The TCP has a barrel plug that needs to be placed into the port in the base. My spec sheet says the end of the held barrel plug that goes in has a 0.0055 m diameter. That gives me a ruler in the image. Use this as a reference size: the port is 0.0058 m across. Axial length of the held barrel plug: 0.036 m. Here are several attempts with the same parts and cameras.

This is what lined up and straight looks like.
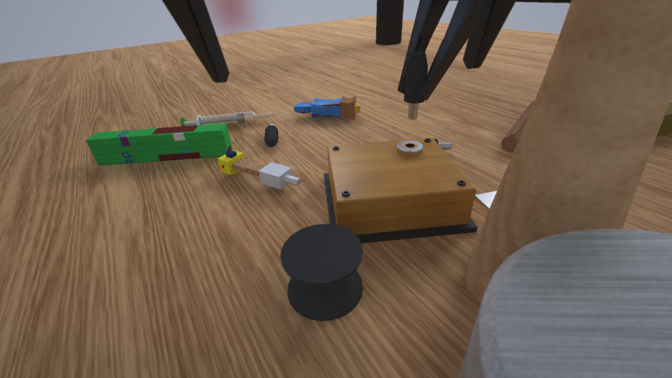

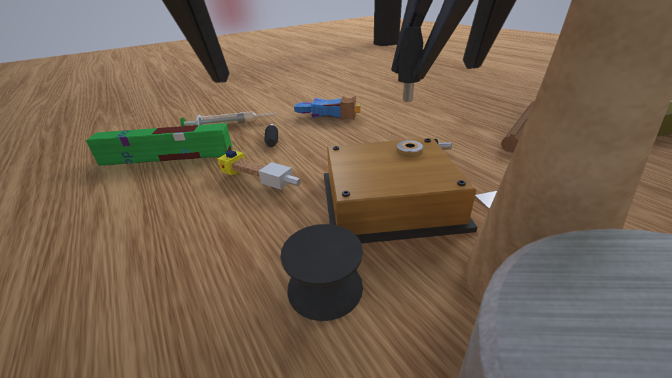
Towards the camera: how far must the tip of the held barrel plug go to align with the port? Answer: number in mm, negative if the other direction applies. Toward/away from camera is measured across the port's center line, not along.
-7.6
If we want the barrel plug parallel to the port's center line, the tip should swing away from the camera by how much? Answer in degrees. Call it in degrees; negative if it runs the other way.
+3.3
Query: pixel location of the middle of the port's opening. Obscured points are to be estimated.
[410, 145]
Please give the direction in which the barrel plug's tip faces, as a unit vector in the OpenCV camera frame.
[0.04, 0.87, 0.49]

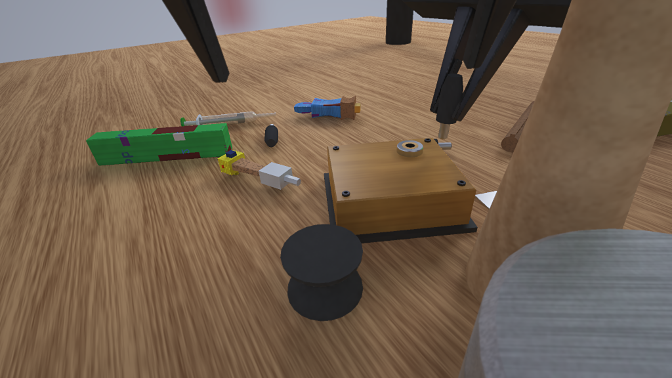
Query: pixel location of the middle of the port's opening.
[410, 145]
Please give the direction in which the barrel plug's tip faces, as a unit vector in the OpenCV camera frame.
[0.00, 0.84, 0.54]

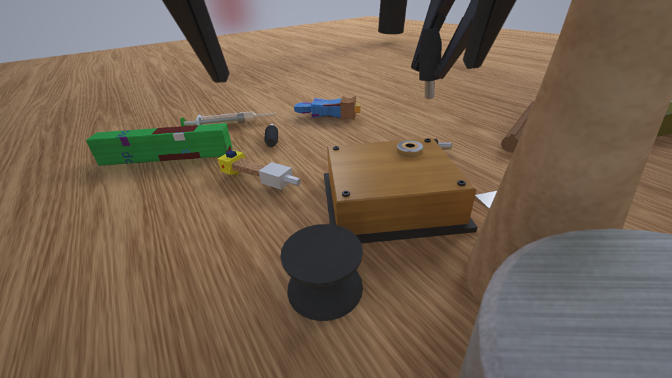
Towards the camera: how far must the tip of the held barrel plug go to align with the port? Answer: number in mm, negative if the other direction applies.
+6.3
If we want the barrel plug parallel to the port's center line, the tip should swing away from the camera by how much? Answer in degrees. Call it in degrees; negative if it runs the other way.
+3.9
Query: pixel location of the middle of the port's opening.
[410, 145]
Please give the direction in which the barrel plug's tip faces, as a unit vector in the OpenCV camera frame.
[0.12, 0.88, 0.46]
